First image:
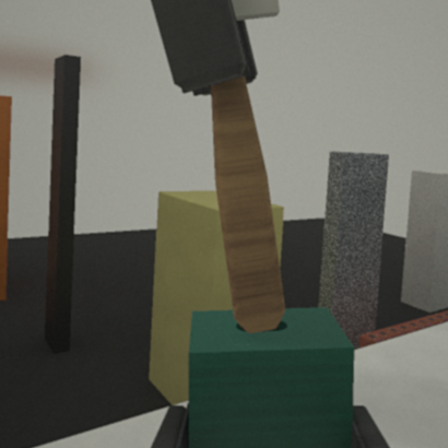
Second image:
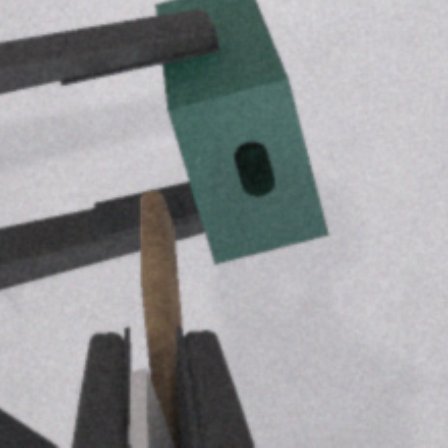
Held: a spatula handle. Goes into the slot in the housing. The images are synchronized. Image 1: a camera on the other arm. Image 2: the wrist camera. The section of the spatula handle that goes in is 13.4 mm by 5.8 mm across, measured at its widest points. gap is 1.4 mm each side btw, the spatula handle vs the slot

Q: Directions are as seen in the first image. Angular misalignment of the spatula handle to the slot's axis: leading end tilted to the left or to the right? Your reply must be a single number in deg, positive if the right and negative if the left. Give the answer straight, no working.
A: 8
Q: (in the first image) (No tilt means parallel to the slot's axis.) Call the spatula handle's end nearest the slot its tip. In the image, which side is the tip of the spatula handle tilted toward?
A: Right
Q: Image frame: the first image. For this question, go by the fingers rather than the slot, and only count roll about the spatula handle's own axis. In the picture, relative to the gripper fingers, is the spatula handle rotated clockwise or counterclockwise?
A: It's rotated counterclockwise.
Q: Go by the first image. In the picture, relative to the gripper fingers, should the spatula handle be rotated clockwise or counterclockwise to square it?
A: It should be rotated clockwise.
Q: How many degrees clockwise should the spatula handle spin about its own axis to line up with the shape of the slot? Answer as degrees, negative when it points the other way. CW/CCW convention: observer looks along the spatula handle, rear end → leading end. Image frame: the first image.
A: 2
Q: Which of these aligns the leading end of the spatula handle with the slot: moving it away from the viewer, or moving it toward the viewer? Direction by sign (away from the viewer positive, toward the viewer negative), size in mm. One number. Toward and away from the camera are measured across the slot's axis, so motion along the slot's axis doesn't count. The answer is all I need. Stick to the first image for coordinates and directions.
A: 25.3
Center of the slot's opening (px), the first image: (261, 325)
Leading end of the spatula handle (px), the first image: (261, 328)
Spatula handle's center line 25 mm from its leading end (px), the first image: (248, 234)
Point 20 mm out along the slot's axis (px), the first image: (262, 263)
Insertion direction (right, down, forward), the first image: [-0.01, 1.00, 0.08]
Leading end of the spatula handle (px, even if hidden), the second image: (157, 208)
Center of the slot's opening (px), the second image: (254, 169)
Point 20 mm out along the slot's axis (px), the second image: (268, 218)
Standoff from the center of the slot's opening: 9.8 mm
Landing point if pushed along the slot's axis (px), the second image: (155, 185)
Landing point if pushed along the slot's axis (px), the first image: (261, 365)
